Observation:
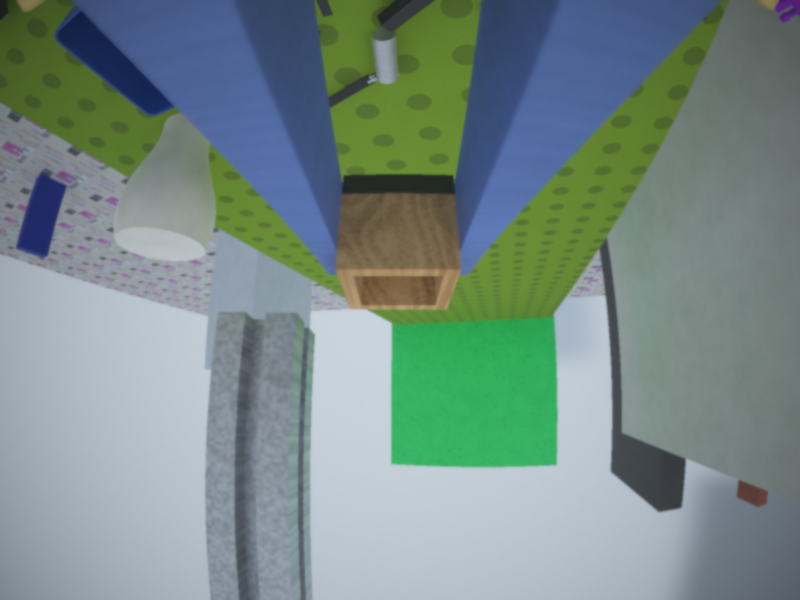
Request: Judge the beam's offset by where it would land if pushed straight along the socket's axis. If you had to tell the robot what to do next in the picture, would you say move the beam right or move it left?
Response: I'd say move it right.
